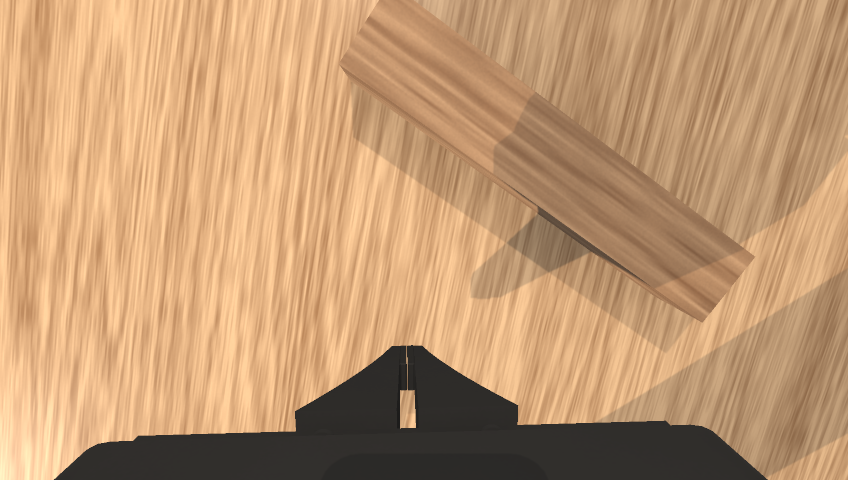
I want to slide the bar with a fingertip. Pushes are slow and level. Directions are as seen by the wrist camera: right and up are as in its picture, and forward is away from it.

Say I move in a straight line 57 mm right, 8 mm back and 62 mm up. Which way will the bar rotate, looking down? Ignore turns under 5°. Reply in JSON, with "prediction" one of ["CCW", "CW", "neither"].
{"prediction": "CCW"}

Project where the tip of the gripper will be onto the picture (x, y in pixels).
(581, 173)

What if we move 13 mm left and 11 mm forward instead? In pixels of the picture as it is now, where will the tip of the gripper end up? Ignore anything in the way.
(371, 350)

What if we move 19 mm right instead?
(461, 357)

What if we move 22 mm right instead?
(470, 357)
